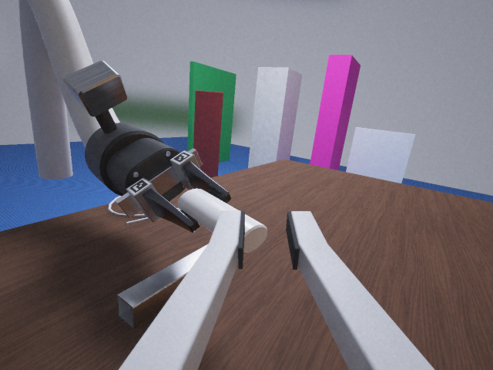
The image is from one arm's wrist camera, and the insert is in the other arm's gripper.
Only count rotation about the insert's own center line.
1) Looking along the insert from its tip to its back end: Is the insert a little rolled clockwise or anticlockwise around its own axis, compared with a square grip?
Clockwise
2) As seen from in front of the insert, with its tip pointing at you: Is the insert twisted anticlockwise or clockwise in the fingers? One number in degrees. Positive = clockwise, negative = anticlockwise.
+30
